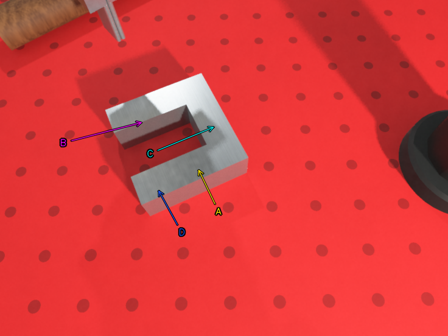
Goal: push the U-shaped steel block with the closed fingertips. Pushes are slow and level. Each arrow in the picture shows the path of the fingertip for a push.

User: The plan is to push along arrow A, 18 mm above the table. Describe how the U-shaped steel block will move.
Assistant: It slides along with almost no turn.
